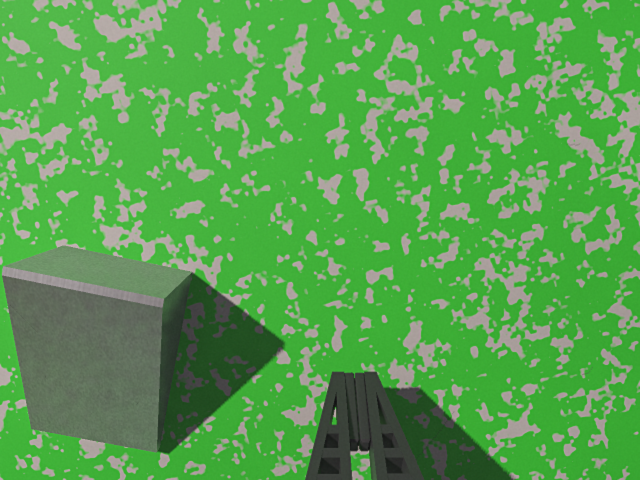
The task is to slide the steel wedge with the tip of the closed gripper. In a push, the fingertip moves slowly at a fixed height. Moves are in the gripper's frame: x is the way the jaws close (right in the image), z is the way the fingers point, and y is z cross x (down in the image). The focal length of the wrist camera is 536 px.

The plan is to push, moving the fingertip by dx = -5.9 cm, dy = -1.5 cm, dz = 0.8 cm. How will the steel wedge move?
It slides, and turns counterclockwise by about 20° (seen from above).
